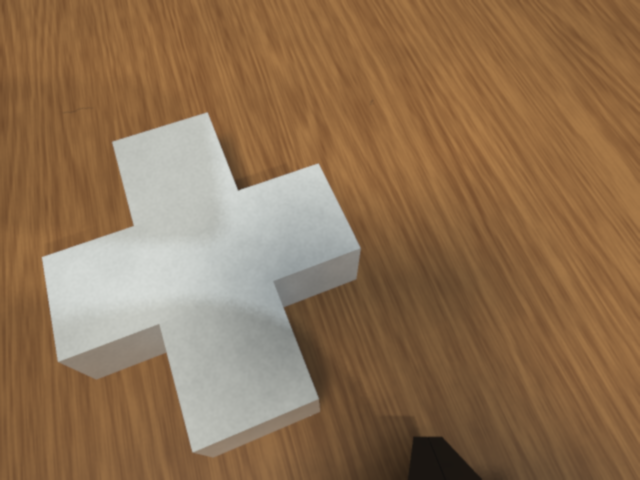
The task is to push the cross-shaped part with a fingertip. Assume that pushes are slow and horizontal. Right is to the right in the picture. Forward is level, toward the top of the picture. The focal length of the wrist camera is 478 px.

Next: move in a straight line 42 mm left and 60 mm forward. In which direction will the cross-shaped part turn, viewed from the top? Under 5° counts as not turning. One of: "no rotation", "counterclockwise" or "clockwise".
counterclockwise
